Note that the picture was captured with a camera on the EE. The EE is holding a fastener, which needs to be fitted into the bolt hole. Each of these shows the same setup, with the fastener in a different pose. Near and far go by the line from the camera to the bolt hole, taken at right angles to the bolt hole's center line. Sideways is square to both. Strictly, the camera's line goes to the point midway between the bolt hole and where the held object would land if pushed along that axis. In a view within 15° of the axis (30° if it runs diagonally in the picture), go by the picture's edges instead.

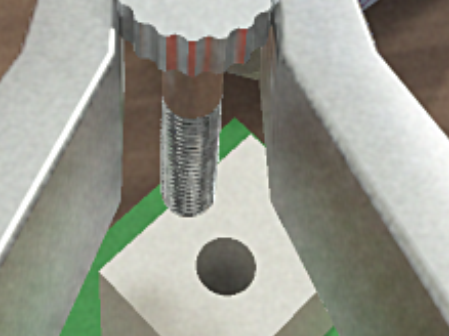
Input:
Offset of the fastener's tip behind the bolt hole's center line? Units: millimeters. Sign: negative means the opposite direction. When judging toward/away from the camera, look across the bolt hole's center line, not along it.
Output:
-1.2
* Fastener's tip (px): (188, 193)

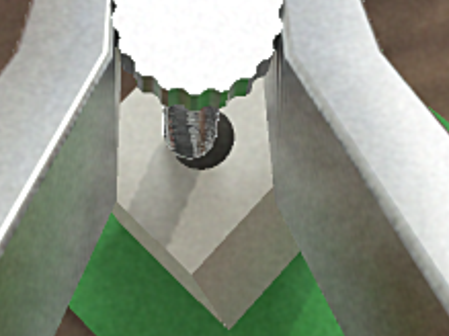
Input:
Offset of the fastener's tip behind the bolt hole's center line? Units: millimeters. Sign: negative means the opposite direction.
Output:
0.9
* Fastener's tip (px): (189, 133)

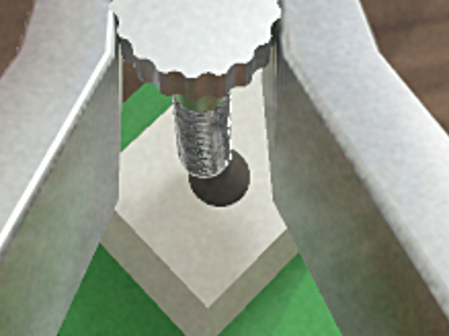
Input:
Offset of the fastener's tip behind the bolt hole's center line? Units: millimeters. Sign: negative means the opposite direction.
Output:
-0.6
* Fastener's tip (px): (204, 152)

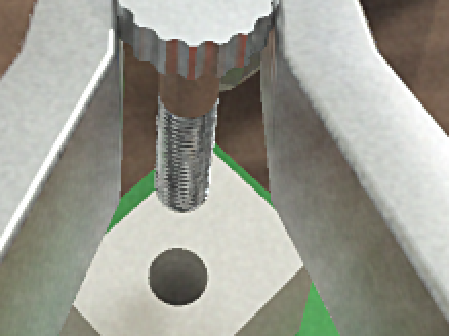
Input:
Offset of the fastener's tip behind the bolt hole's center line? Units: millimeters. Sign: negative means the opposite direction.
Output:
0.5
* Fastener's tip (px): (181, 188)

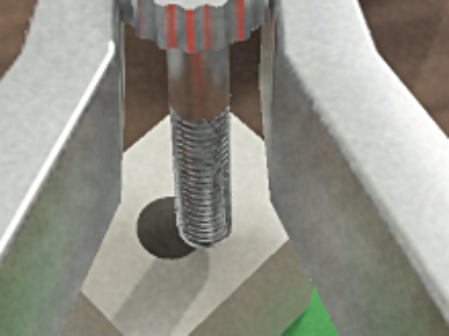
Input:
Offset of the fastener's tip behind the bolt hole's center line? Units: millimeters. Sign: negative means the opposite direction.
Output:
-0.6
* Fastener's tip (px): (204, 225)

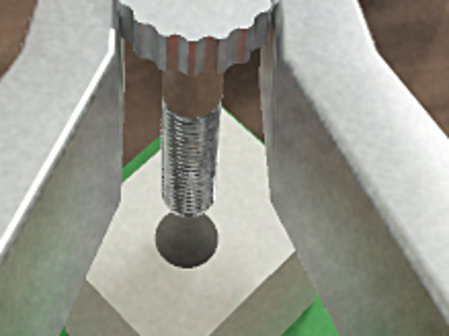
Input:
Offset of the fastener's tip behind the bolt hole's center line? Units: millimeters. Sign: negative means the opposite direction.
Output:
0.0
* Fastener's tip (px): (188, 193)

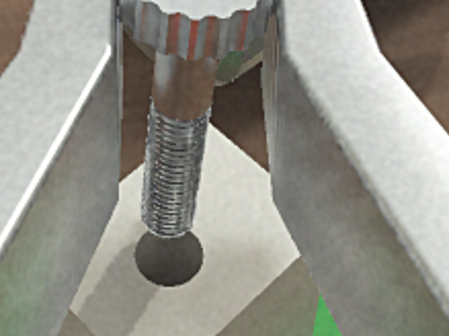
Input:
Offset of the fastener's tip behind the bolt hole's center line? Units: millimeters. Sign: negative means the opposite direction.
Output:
3.3
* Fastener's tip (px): (167, 215)

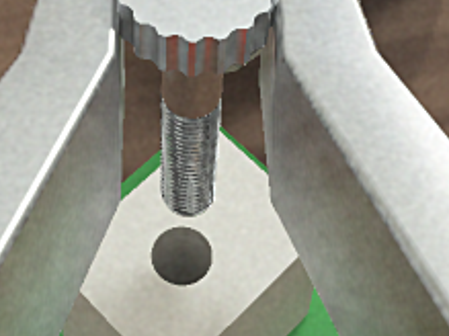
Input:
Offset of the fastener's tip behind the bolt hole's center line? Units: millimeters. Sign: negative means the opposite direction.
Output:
-0.4
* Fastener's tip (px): (187, 192)
